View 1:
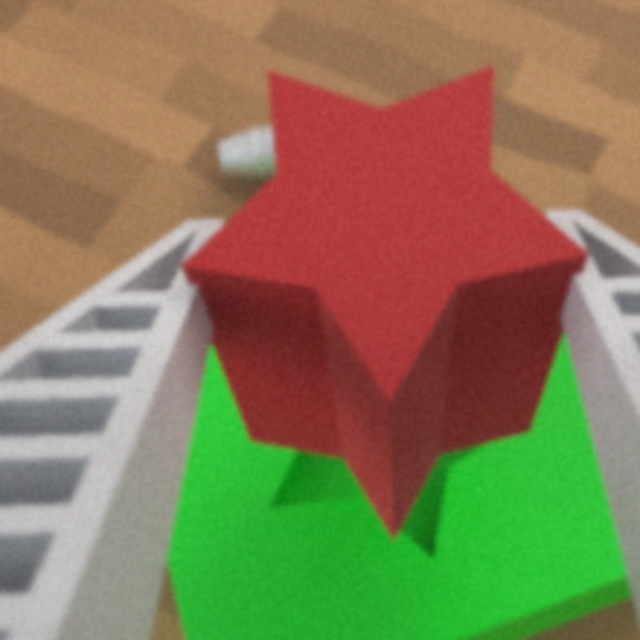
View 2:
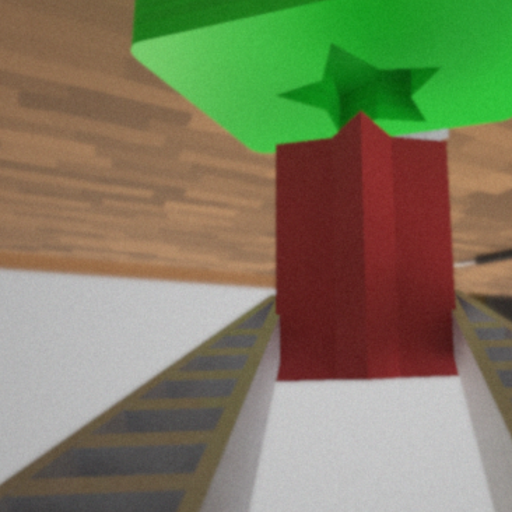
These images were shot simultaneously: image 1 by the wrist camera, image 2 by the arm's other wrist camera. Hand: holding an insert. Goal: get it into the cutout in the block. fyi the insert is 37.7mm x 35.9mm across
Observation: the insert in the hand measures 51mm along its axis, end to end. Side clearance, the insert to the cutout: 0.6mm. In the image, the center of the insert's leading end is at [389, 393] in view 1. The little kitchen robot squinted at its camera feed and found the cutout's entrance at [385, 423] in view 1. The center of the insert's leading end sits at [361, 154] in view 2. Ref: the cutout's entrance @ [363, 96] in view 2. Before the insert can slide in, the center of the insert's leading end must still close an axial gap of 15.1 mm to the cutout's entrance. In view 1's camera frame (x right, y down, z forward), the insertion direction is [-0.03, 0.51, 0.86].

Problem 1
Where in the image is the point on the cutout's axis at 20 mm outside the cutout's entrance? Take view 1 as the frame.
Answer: [387, 373]

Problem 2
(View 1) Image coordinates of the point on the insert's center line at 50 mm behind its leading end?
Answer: [384, 209]

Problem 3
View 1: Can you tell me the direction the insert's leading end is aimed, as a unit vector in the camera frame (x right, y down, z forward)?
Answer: [-0.01, 0.50, 0.87]

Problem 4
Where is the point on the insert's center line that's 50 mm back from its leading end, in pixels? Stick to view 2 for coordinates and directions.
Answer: [367, 371]

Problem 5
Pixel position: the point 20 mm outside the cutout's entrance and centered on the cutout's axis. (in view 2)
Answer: [363, 176]

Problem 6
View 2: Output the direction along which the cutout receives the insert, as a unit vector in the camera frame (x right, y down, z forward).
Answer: [-0.01, -0.99, 0.15]

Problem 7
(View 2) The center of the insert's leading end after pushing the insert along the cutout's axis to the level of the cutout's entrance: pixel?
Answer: [361, 94]

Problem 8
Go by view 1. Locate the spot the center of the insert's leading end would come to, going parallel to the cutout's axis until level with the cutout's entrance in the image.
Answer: [388, 429]

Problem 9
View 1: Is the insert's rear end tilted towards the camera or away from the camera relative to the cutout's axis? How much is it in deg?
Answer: 0°

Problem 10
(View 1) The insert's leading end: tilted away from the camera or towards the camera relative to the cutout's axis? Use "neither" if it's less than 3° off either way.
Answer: neither

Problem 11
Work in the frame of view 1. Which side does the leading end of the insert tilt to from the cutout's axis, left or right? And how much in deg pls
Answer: right, 1°

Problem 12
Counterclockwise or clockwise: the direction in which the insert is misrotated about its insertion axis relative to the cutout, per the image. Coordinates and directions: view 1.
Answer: clockwise

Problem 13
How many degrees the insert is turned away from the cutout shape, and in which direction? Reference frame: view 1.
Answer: 17° clockwise

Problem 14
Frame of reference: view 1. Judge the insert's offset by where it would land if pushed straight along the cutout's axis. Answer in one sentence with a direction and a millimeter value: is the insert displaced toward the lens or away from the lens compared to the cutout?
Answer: It is displaced 1.0 mm toward the lens.

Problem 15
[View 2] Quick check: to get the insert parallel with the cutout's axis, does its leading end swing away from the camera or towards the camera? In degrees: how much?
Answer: 0°
